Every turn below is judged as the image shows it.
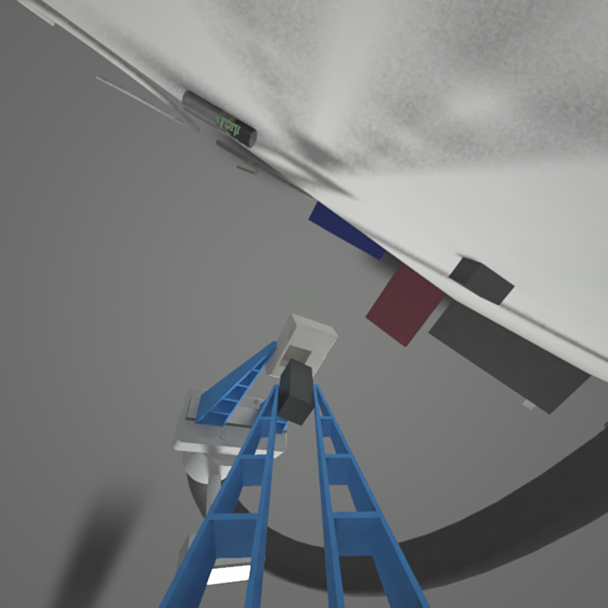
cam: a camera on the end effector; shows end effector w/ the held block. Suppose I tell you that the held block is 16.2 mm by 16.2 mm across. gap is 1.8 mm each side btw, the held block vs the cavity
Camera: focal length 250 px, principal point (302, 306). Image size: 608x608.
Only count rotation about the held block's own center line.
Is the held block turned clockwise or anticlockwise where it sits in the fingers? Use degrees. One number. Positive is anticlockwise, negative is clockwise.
-28
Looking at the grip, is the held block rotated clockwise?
yes
